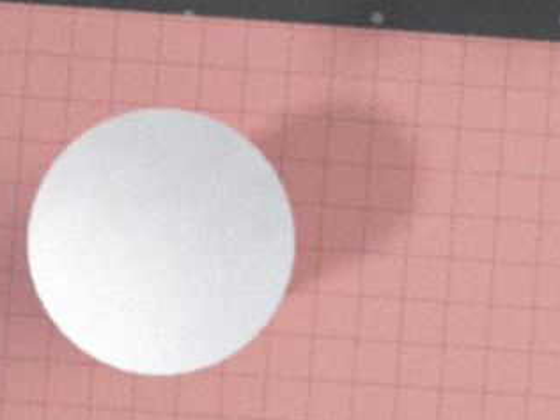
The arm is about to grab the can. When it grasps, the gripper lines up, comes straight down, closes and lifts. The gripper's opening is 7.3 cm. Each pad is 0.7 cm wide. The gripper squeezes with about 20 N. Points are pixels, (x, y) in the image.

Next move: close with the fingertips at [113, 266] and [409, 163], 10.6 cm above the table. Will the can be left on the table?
Yes.
